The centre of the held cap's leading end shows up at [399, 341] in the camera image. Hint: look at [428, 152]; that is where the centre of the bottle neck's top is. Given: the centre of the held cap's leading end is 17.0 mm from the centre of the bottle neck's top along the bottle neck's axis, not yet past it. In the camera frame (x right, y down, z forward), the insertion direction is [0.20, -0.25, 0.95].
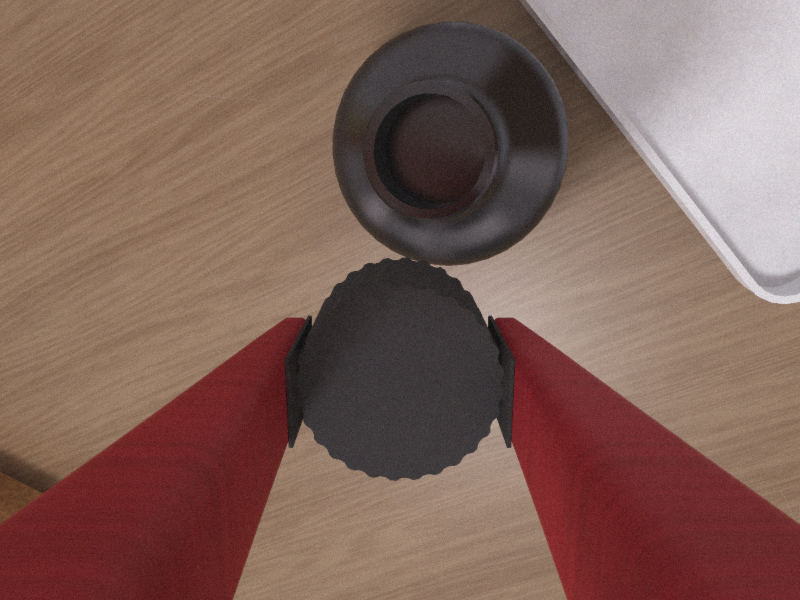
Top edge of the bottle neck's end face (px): [429, 82]
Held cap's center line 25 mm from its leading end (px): [399, 378]
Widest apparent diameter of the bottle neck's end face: 136 px
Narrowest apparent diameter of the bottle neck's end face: 130 px
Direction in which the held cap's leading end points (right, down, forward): [0.00, -0.24, 0.97]
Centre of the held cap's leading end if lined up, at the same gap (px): [416, 154]
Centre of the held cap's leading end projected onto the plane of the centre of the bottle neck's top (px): [412, 321]
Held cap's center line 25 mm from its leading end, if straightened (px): [375, 379]
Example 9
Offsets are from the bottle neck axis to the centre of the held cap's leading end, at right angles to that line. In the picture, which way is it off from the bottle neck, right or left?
left
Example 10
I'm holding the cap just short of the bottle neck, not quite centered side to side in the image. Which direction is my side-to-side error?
Leftward.
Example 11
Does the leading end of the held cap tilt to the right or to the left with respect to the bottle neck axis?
Left
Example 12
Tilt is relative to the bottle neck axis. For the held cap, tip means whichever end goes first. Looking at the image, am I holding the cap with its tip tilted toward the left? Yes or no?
Yes
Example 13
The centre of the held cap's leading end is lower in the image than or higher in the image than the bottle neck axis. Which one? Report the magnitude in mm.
Lower, 44 mm
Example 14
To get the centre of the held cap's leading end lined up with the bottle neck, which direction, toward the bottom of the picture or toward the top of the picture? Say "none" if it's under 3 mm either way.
Up
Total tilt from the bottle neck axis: 11°
